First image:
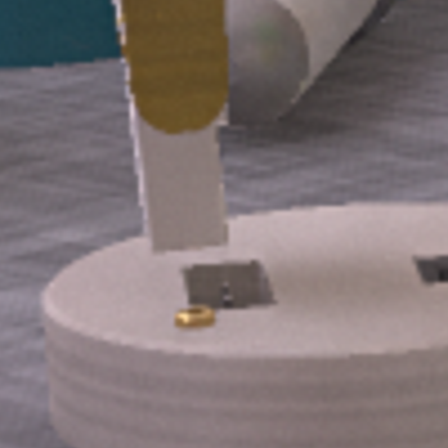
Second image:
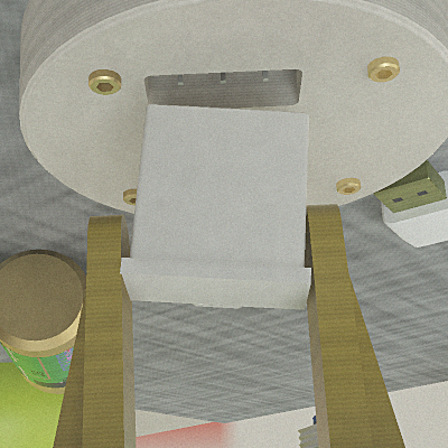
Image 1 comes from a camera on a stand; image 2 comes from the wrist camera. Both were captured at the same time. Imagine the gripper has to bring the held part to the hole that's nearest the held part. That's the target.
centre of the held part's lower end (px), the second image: (227, 125)
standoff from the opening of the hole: 7.9 mm
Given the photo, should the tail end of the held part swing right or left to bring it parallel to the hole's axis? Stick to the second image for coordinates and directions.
right
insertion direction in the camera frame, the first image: [0.07, 0.95, 0.29]
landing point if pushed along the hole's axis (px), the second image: (224, 73)
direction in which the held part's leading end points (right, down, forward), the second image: [0.05, -0.94, 0.33]
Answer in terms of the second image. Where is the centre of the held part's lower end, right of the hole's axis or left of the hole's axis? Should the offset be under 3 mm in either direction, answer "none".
none
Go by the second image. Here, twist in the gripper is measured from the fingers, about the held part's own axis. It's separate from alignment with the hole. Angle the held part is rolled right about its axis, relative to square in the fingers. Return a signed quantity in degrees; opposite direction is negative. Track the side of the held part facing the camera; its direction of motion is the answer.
0
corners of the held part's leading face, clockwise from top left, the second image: (145, 102), (309, 111), (304, 146), (151, 138)
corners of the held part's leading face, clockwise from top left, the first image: (139, 191), (216, 181), (229, 245), (150, 255)
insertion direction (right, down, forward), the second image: [-0.06, -0.96, 0.28]
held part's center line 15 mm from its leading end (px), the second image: (220, 227)
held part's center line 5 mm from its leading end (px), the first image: (178, 173)
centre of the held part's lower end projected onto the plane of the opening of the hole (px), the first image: (188, 288)
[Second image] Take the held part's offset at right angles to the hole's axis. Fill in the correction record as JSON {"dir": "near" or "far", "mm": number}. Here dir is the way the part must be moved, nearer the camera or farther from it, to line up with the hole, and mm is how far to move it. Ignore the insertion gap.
{"dir": "far", "mm": 4.2}
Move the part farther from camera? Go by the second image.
Yes
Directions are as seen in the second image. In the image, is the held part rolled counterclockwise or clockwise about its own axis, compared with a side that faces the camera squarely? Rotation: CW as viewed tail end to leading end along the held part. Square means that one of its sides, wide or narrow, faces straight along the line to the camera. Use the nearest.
counterclockwise
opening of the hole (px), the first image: (227, 285)
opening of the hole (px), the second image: (223, 91)
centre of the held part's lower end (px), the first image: (183, 217)
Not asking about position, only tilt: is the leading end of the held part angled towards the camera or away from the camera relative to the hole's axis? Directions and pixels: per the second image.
away
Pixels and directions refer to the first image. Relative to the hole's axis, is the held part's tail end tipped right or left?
left
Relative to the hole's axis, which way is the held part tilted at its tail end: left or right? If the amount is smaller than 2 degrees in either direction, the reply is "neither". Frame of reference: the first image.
left
